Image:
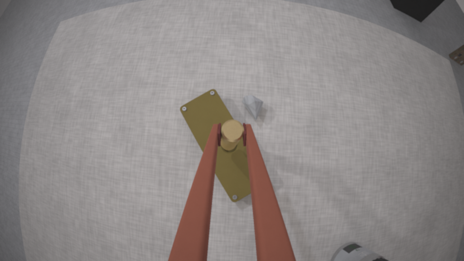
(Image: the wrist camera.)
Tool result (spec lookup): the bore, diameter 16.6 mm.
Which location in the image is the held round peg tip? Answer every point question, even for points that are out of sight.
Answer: [228, 142]
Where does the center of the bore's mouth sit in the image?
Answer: [229, 144]
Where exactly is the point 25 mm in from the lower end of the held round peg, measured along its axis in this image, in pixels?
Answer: [229, 139]
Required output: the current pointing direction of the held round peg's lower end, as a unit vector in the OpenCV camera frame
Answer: [-0.06, 0.19, 0.98]
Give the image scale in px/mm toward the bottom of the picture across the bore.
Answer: 0.9
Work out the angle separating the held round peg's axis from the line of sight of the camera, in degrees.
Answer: 8
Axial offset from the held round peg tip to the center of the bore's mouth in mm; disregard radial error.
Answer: Can't tell exactly when looking along the axis: roughly 5 to 27 mm. A look from the side would settle it.
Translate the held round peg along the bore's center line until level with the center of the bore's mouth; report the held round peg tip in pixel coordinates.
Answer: [228, 144]
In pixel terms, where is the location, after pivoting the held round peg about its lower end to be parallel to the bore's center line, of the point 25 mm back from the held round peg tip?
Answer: [228, 139]
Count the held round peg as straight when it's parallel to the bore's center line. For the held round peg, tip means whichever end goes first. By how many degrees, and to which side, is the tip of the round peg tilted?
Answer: 4° to the left
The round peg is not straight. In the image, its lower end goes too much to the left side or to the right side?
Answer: left
